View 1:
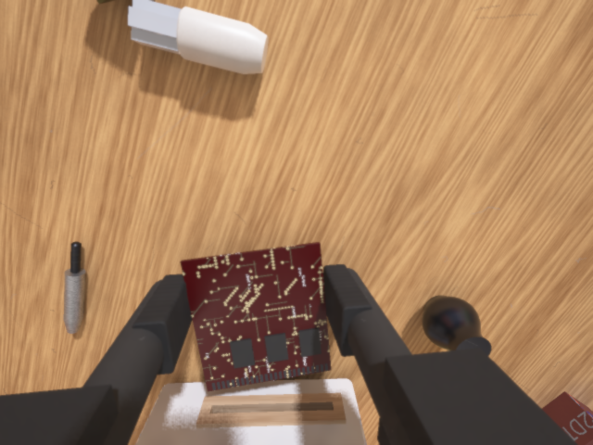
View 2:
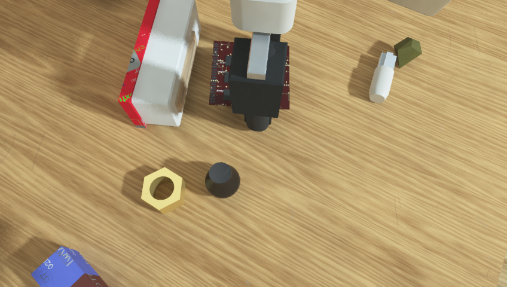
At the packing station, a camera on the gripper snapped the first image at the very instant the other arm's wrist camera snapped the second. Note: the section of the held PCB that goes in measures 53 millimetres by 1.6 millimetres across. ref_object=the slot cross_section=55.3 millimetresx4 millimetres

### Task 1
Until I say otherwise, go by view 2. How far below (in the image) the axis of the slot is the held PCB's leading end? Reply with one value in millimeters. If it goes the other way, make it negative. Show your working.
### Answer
Leading end at (211, 71), slot at (188, 70)
Gap along the axis ≈ 17.7 mm
Pushed straight in, it lands at (188, 69)
Its miss has a component of 0.9 px up in the image
Scale that way ≈ 1.36 px/mm
Offset = 0.9 / 1.36 = 0.7 mm
So: -0.7
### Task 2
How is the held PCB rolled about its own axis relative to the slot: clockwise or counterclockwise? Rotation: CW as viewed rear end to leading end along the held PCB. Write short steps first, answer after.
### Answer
Across its leading end, its midline runs from (209, 103) to (213, 41)
Matched to the slot, that would run from (208, 102) to (213, 43)
So it's rolled about 5° counterclockwise
So: counterclockwise
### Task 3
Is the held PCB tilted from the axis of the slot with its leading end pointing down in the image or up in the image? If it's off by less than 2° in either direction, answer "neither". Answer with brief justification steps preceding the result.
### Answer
Leading end at (211, 71)
50 mm back along its center line: (278, 76)
If it were straight, that would be at (278, 77)
The difference has a component of 1.5 px up in the image
At about 1.37 px/mm, that's 1.5 / 1.37 = 1.1 mm
Its rear end leans asin(1.1 / 50) = 1° that way, so its leading end points down in the image
So: neither
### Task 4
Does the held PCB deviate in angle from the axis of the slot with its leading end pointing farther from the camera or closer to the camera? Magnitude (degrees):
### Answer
closer, 8°
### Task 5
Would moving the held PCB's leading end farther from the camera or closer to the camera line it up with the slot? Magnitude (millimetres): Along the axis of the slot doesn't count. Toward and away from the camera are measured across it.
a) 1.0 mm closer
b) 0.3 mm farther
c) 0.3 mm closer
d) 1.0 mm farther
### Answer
d
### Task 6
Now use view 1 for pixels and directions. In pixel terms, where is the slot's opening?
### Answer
(272, 407)
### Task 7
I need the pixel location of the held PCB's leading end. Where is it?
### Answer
(270, 379)
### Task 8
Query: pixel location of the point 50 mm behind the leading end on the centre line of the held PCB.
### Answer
(254, 271)
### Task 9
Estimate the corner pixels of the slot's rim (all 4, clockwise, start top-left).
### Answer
(211, 405), (332, 401), (333, 410), (209, 413)
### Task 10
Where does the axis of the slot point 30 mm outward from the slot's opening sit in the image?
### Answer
(269, 355)
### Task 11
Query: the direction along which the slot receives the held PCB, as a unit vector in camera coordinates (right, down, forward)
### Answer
[0.01, 0.94, 0.33]
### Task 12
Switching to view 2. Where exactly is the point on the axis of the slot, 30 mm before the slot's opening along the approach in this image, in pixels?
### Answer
(227, 74)
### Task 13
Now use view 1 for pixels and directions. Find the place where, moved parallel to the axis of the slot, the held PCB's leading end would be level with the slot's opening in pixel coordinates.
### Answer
(272, 410)
